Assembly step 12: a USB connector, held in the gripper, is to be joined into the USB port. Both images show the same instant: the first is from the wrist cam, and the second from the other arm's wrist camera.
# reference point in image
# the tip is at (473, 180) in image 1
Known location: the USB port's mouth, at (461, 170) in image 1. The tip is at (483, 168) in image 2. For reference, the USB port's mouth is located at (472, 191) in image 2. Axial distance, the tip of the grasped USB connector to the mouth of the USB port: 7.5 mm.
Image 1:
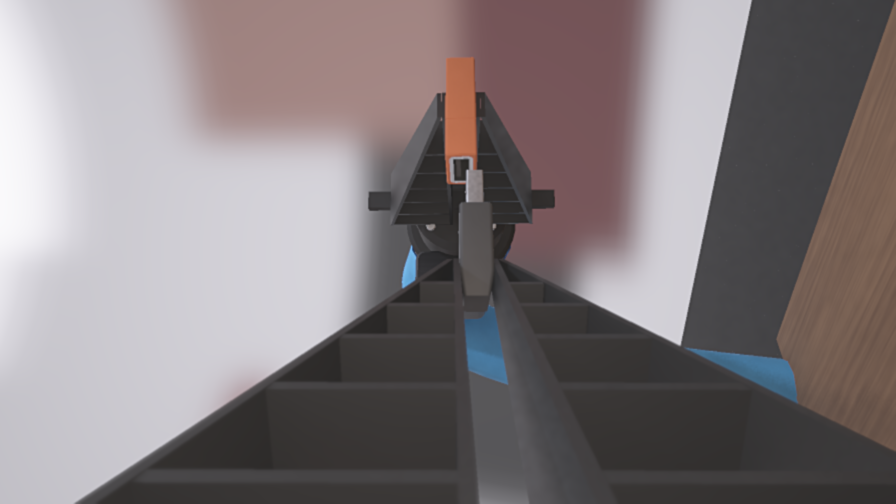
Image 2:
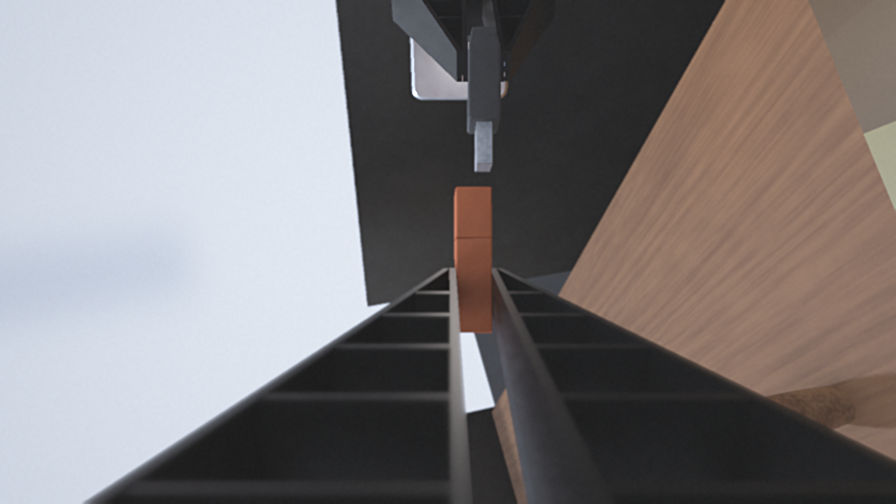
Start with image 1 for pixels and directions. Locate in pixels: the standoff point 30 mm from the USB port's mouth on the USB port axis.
(462, 259)

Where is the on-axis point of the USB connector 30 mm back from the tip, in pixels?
(475, 276)

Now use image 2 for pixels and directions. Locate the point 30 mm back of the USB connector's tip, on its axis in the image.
(483, 64)

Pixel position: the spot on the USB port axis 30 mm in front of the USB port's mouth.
(471, 83)

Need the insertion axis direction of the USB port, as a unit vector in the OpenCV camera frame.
[0.00, 1.00, -0.03]

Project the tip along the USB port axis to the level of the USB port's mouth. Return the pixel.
(483, 194)

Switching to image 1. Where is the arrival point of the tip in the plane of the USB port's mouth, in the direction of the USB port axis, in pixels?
(473, 158)

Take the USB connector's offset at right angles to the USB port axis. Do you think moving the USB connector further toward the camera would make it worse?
Yes

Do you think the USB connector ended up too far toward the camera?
Yes

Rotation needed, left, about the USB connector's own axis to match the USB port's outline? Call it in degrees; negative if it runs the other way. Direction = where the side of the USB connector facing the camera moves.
2
